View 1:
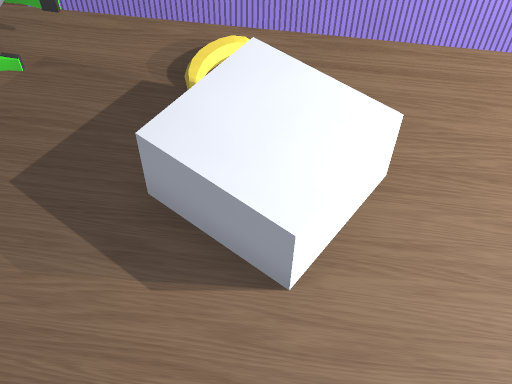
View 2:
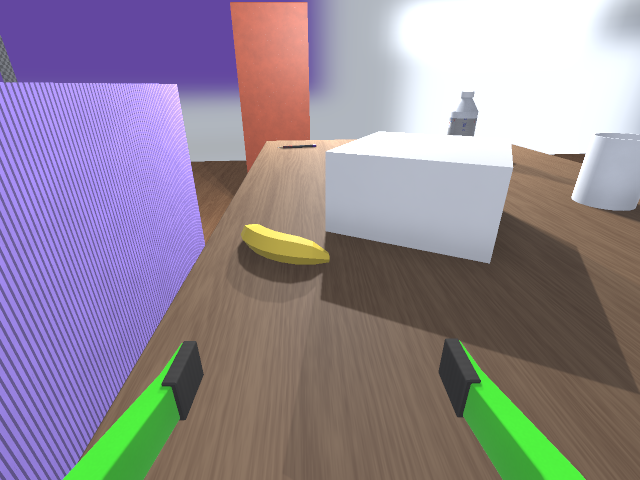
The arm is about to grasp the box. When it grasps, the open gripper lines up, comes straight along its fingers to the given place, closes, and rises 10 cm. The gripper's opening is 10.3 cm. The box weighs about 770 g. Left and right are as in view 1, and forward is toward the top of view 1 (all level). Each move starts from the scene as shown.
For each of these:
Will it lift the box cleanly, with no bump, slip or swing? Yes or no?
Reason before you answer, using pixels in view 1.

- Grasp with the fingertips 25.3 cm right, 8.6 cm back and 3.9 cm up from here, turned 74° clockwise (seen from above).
Open fingertips: (207, 60) and (305, 54)
Their height above the table: 9.3 cm
Way in: clear.
The fingers overlap it by 3.2 cm from their tips.
They meet a corner or a slope.
That's too steep for friction to hold.
Answer: No

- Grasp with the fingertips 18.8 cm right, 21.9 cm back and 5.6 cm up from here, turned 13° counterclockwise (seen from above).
Open fingertips: (185, 100) and (182, 186)
Their height above the table: 11.0 cm
Way in: clear.
Between the pads: nothing. They close 0.8 cm to the side of it.
Answer: No
